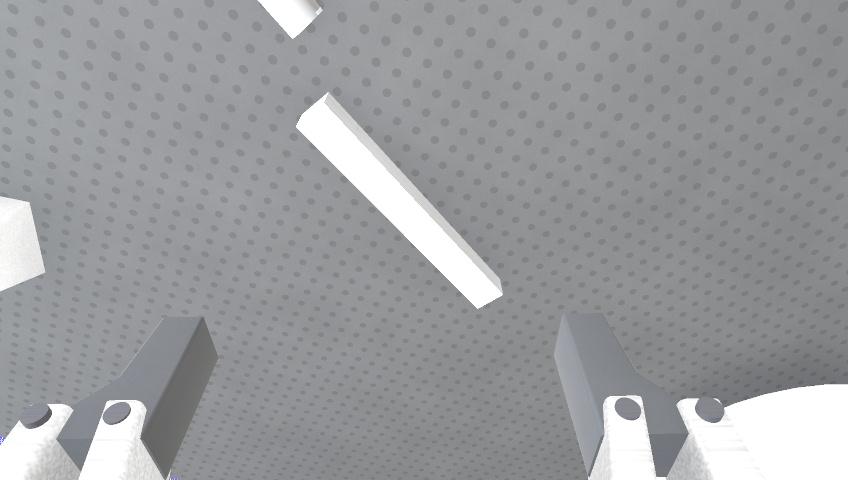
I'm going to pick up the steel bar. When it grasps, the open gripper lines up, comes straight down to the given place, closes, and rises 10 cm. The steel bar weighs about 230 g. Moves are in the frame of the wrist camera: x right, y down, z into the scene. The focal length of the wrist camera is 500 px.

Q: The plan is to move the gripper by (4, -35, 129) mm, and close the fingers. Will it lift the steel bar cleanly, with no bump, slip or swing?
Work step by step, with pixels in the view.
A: Open fingertips: (330, 218) and (497, 216)
Their height above the table: 4 mm
Way in: clear.
The fingers overlap it by 9 mm from their tips.
Width at the pads: 29 mm
Once gripped, the pads press on it head-on.
Weight: about 230 g
Center of mass: (411, 213), 6 mm horizontally from the middle of where it's gripped
The pads can hold that.
Answer: Yes.

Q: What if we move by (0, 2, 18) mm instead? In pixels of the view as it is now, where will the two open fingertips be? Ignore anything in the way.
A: (239, 334) and (540, 332)

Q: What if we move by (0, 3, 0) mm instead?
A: (211, 350) and (557, 347)

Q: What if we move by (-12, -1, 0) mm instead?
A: (163, 335) and (509, 332)

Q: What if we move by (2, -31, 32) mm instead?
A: (261, 216) and (534, 214)

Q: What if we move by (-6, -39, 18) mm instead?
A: (216, 184) and (518, 181)

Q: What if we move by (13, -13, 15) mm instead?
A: (284, 279) and (591, 276)
